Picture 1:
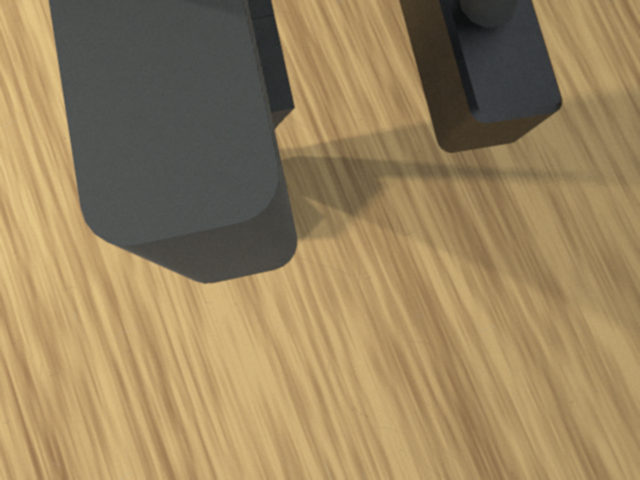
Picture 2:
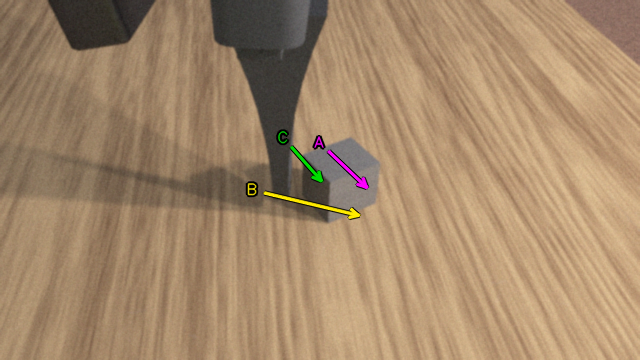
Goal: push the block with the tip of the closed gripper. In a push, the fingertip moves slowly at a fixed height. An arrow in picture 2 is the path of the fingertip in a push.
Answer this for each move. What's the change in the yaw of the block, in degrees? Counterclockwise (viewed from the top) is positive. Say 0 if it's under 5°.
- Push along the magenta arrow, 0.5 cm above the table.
-61
